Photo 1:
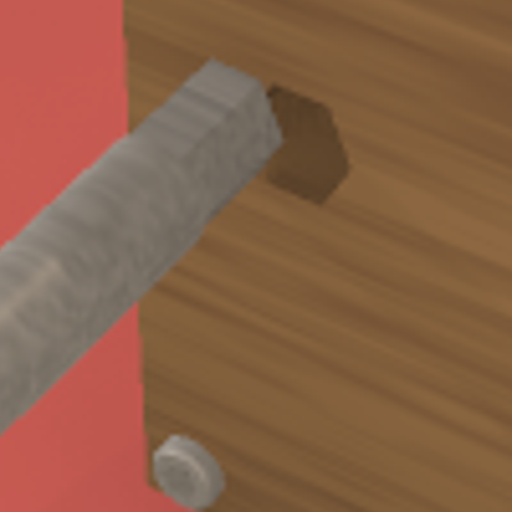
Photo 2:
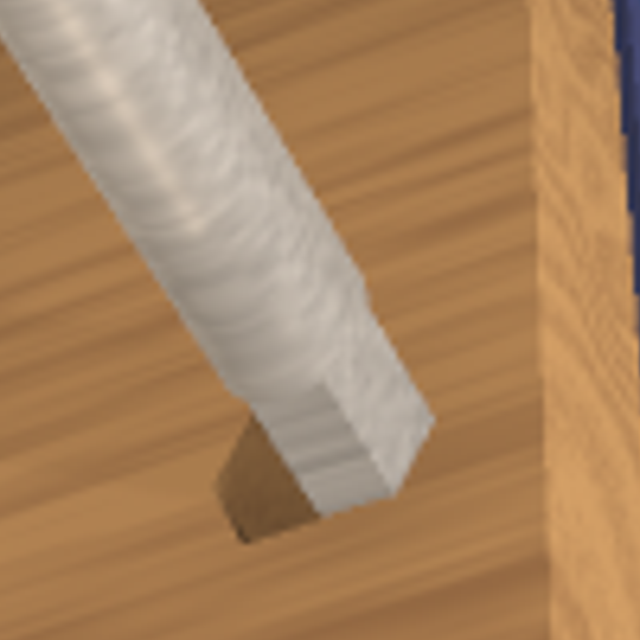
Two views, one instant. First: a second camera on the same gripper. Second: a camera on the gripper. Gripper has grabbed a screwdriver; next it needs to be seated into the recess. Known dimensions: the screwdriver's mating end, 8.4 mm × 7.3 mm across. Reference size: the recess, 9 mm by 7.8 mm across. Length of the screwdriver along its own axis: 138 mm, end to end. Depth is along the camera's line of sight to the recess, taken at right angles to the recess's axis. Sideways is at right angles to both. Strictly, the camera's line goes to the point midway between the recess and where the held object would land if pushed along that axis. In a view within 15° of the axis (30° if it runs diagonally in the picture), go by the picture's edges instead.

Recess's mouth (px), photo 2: (286, 462)
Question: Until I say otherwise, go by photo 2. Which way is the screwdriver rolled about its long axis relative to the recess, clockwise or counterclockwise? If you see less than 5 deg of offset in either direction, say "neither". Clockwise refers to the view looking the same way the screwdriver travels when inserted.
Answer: neither
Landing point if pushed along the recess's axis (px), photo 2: (368, 449)
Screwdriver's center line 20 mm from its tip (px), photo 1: (67, 279)
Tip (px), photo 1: (239, 113)
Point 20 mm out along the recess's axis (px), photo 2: (122, 227)
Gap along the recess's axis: 0 mm
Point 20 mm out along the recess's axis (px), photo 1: (132, 312)
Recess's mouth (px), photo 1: (298, 146)
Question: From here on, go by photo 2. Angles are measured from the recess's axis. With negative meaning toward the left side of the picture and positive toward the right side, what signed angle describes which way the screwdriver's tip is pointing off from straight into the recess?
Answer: -2°
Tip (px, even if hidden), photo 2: (366, 446)
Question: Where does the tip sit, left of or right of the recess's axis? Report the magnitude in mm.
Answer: Right, 4 mm
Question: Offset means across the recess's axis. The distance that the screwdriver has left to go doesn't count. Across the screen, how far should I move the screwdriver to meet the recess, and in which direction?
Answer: 4 mm to the left
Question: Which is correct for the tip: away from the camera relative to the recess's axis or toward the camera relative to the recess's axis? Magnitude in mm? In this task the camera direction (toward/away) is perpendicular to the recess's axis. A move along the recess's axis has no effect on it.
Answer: Toward, 3 mm
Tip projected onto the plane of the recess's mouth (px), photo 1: (241, 111)
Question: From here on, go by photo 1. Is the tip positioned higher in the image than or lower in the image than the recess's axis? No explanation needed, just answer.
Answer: Higher
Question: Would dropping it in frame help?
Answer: Yes
